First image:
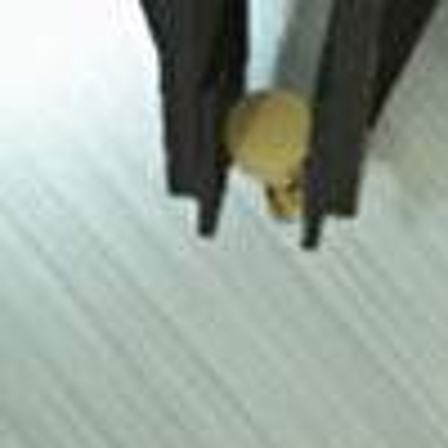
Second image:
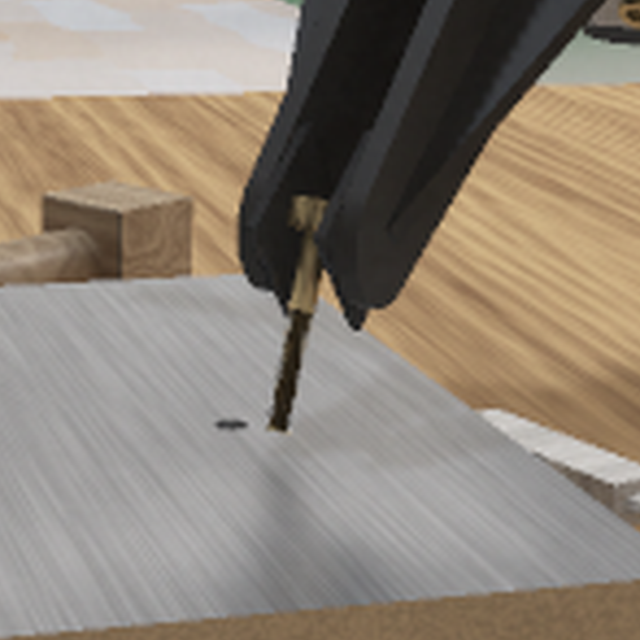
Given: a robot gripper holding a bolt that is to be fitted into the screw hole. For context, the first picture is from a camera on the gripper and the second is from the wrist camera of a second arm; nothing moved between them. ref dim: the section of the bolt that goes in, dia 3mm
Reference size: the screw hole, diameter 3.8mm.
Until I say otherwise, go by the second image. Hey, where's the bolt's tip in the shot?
(277, 431)

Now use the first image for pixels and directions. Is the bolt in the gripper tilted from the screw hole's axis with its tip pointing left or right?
left

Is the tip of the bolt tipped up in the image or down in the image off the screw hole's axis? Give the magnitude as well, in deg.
21° down

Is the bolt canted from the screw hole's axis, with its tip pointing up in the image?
no

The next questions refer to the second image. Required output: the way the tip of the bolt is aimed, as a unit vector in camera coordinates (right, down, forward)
[-0.21, 0.97, -0.14]

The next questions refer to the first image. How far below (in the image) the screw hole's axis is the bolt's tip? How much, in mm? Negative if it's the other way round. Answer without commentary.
6.1

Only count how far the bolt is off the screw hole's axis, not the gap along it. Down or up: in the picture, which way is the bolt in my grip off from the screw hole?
down

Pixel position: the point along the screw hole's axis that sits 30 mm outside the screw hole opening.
(142, 178)

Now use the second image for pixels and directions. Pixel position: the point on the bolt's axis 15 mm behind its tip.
(304, 298)

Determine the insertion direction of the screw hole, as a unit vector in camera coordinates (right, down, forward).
[-0.01, 0.98, 0.18]

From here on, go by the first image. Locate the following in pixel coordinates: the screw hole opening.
(200, 140)

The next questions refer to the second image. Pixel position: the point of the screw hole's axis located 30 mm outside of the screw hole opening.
(236, 167)

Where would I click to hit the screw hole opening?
(231, 424)

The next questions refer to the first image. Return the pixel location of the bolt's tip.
(284, 208)

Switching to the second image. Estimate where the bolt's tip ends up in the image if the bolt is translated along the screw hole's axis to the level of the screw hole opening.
(276, 449)

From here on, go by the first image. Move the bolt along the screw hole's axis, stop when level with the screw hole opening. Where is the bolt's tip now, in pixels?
(286, 205)

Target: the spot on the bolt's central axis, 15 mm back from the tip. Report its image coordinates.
(276, 166)

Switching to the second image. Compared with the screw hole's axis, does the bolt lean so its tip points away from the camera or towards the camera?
towards

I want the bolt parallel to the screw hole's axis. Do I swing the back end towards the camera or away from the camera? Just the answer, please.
towards
